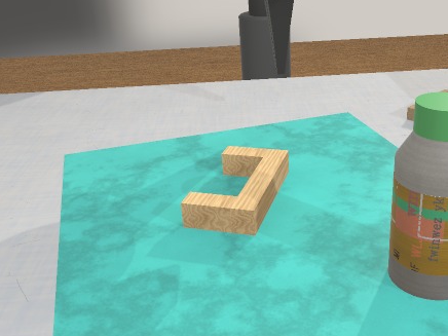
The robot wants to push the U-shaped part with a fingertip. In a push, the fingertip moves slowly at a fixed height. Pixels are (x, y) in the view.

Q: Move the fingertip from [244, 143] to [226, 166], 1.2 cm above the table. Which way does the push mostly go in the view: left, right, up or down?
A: down

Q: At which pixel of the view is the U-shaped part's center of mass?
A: [248, 186]

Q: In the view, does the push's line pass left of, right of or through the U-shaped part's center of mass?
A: Left of it

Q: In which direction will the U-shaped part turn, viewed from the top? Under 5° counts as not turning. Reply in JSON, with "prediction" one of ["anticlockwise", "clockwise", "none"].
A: {"prediction": "anticlockwise"}
